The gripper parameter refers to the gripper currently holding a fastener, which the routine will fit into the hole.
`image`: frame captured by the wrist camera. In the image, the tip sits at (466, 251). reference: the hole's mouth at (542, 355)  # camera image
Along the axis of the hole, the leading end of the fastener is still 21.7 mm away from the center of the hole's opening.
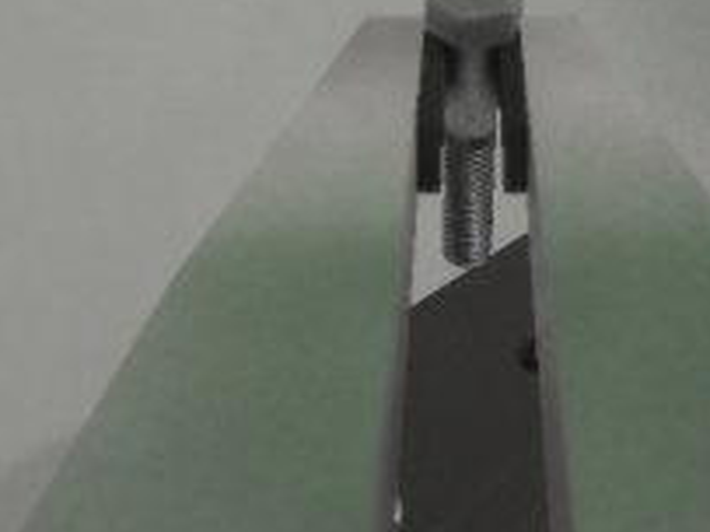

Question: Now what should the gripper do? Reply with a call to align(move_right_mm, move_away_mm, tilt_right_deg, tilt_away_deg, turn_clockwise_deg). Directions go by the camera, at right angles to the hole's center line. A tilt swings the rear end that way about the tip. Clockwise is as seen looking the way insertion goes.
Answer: align(9.5, 9.8, -2, 11, 0)
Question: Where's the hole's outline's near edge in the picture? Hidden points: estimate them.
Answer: (542, 374)
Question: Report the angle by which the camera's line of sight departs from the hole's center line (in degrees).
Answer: 53°
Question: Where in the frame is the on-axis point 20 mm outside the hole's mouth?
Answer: (544, 220)
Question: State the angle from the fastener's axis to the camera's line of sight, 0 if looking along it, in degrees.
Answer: 45°
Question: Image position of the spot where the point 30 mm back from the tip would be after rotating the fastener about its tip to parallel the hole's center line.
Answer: (466, 15)
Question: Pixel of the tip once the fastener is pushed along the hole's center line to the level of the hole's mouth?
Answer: (466, 405)
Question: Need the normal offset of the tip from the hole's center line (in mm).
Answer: 13.6 mm
